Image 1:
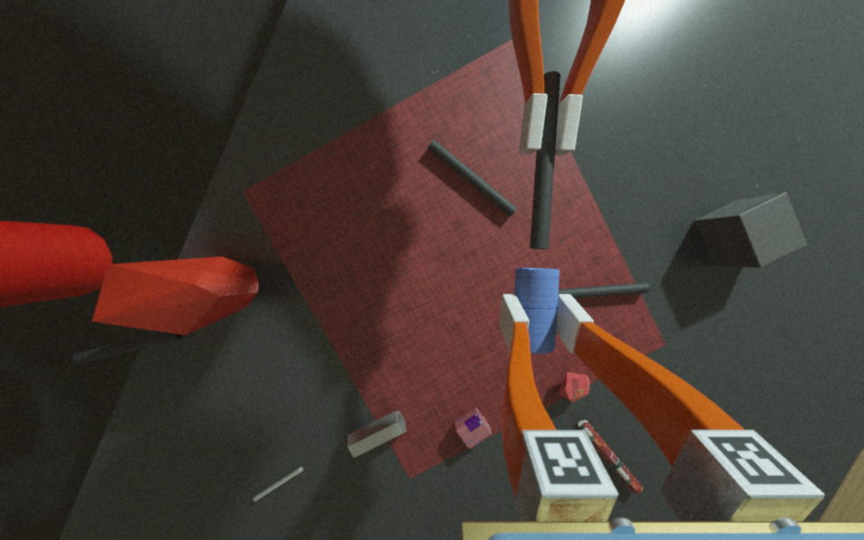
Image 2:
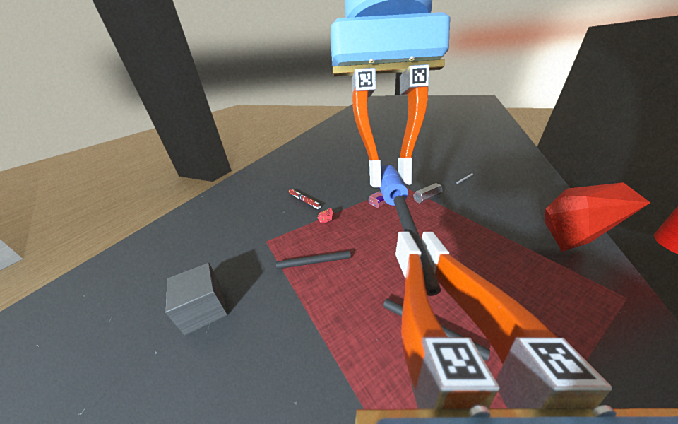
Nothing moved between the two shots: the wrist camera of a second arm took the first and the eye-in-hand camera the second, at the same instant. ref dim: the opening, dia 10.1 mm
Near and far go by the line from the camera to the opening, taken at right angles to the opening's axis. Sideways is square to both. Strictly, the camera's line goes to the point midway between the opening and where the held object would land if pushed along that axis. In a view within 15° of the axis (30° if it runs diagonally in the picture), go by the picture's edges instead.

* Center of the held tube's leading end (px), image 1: (538, 248)
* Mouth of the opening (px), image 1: (536, 268)
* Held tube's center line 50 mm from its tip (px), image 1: (545, 154)
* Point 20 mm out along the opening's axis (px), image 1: (538, 231)
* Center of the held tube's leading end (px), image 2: (398, 199)
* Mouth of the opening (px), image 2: (395, 195)
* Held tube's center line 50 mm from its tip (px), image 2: (413, 240)
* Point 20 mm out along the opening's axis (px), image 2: (401, 207)
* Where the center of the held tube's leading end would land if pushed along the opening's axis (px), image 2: (395, 193)
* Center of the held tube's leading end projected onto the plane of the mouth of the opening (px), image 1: (537, 269)
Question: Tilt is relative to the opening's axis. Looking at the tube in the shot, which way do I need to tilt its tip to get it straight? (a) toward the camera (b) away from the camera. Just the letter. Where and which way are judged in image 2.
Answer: b
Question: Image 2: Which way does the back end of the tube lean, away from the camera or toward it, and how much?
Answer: Away from the camera, 2 degrees.
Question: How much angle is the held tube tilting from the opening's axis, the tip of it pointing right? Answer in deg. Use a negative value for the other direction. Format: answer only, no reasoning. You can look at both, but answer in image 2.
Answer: 3
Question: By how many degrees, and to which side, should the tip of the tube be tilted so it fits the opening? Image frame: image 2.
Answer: 3° to the left
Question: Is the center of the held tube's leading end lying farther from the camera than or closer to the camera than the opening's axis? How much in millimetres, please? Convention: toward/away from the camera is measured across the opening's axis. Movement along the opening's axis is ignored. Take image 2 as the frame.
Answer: Closer, 1.4 mm
